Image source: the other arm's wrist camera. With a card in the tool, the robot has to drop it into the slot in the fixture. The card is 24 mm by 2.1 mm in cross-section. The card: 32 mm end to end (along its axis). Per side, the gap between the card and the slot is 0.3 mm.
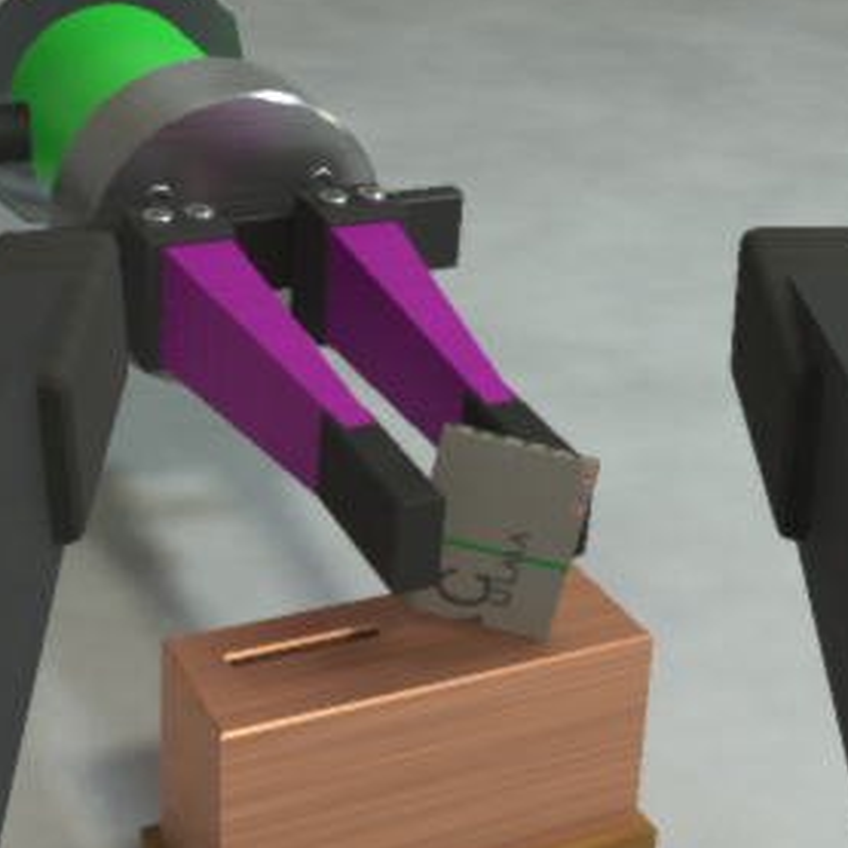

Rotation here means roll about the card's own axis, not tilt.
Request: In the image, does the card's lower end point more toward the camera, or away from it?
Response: Away
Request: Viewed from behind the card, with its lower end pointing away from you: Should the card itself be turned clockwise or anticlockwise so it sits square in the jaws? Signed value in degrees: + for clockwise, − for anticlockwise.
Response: -29
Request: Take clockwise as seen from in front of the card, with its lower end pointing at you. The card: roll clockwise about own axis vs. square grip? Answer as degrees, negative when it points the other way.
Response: -29
